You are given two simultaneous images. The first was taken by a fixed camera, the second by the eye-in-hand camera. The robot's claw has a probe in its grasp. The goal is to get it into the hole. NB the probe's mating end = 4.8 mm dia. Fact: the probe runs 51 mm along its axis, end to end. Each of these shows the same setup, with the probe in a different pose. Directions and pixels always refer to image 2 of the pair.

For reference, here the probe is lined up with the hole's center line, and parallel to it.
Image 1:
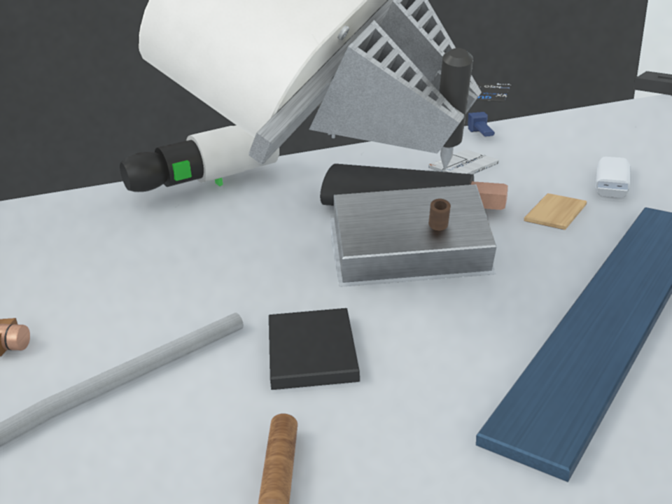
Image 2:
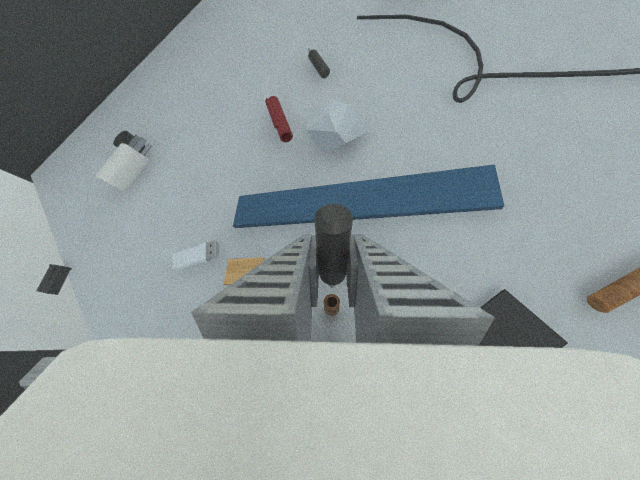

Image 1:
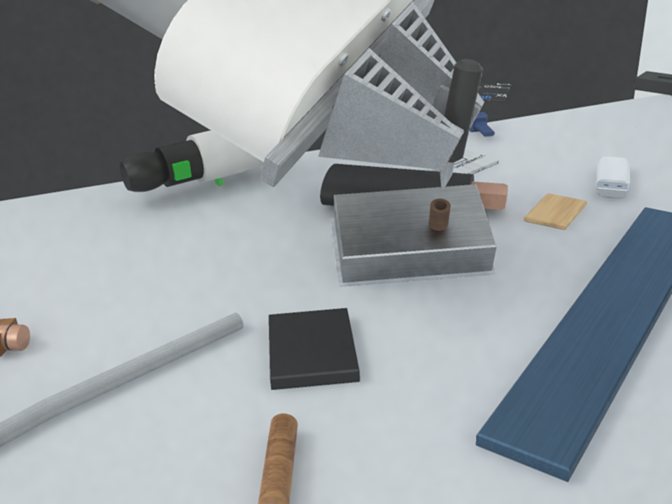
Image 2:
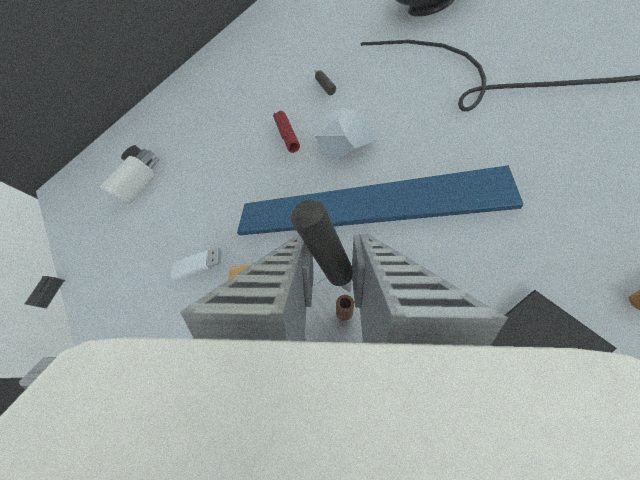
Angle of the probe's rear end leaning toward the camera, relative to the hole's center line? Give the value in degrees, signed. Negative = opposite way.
+4
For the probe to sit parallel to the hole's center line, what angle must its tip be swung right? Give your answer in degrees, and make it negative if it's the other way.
-17
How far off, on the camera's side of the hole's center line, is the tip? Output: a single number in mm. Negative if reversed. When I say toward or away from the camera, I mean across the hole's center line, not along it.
-1
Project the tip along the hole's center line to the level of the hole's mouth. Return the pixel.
(348, 301)

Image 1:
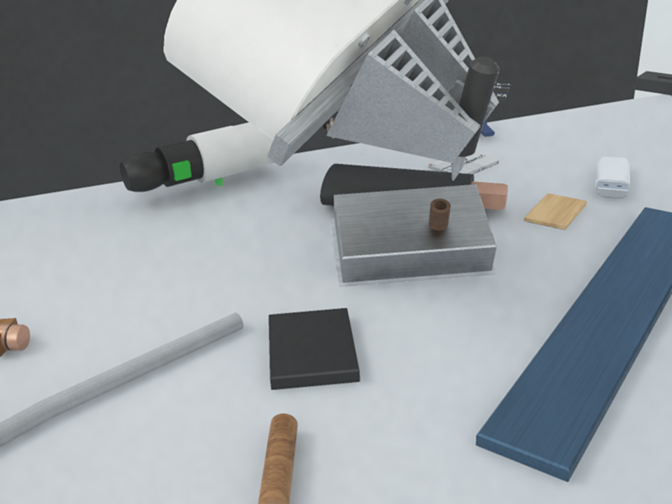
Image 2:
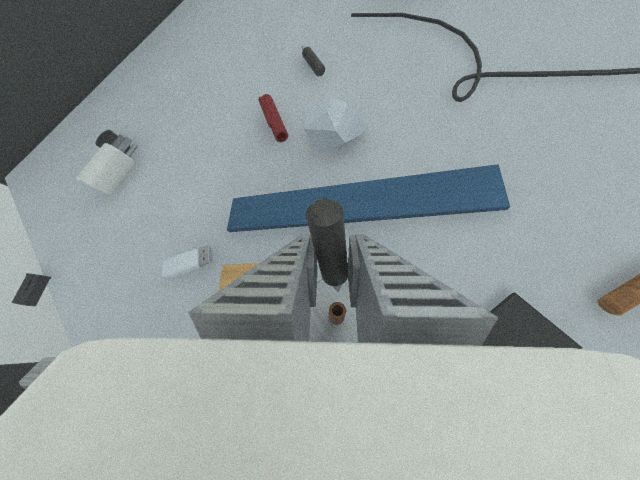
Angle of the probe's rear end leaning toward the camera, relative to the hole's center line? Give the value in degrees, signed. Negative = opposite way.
-3
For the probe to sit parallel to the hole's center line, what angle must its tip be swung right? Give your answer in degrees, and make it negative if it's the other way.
-8
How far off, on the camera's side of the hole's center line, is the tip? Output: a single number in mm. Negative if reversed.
-4
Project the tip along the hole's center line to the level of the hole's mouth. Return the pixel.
(336, 302)

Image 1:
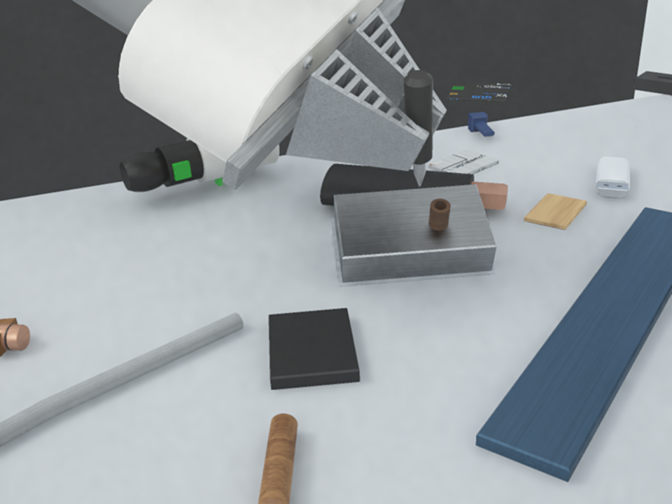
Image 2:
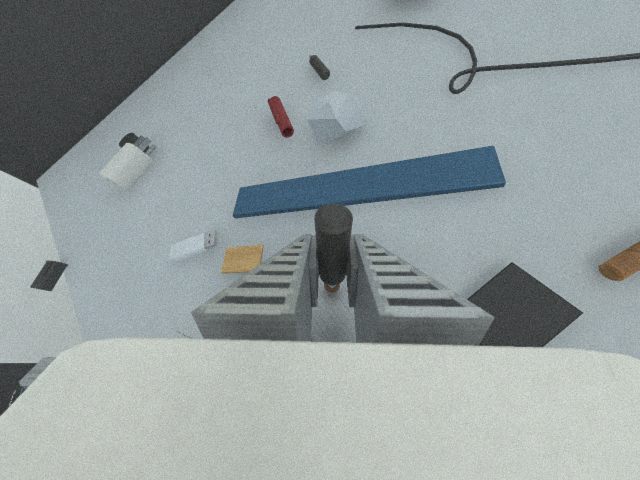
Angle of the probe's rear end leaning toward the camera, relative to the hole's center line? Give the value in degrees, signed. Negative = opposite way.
+5
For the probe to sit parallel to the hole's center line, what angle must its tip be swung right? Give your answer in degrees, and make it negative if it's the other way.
0
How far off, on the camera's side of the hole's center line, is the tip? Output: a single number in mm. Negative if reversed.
+10
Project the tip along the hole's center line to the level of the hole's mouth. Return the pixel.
(332, 294)

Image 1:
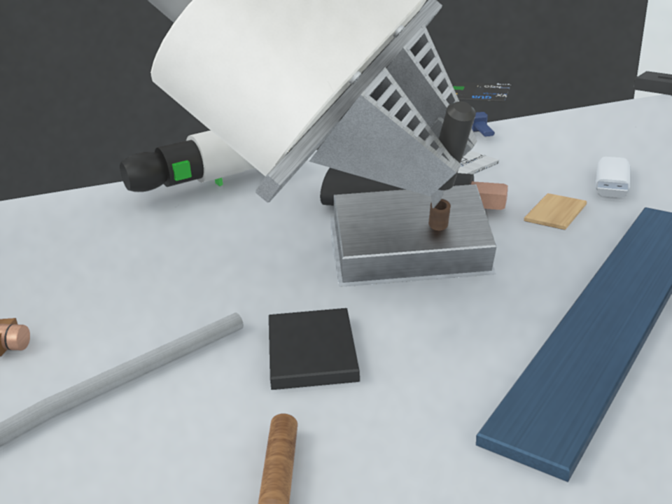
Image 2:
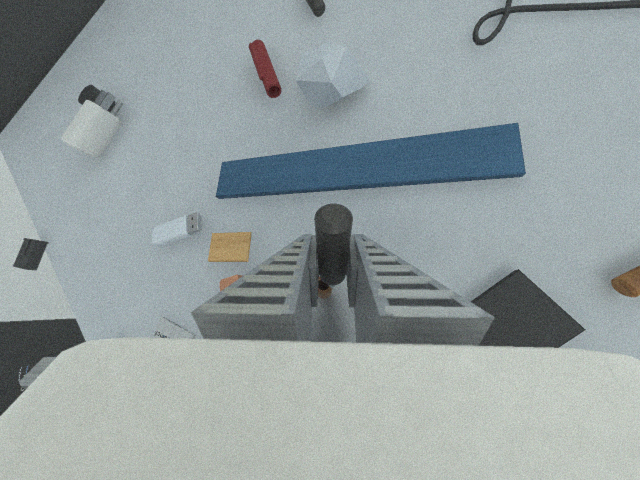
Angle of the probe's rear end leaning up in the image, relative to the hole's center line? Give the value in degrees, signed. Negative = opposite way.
+7
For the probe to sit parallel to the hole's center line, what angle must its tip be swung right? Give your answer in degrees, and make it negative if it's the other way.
0
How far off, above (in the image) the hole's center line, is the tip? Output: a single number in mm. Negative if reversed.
-2
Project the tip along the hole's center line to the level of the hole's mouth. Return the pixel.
(332, 288)
